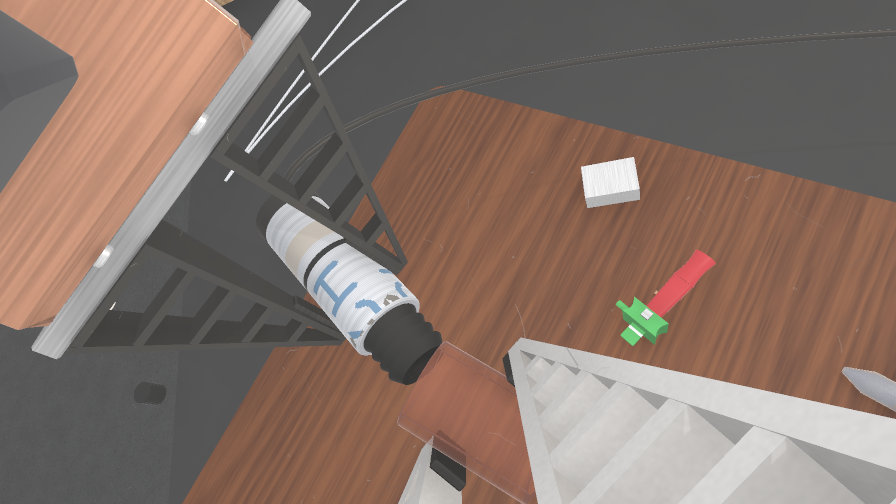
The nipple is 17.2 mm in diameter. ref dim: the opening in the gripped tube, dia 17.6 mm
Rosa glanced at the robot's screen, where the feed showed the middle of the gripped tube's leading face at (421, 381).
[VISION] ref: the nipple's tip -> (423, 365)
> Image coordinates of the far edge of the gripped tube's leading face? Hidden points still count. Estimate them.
(423, 387)
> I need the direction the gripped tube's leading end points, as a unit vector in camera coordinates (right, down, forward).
[-0.86, -0.47, 0.18]
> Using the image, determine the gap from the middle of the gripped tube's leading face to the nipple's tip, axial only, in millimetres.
4.8 mm
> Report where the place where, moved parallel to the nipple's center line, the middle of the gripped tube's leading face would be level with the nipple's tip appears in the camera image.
(409, 367)
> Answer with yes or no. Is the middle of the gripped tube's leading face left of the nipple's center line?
Yes
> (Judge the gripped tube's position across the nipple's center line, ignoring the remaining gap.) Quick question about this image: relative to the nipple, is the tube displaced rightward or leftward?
It's displaced leftward.
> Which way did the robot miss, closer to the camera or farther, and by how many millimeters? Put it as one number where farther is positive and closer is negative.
-6.3 mm
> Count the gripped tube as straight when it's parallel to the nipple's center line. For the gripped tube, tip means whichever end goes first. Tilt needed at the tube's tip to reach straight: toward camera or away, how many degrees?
Away, 12°
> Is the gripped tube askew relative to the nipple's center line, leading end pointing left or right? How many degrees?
Left, 17 deg
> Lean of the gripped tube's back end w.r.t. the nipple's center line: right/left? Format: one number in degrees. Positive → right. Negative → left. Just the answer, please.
17
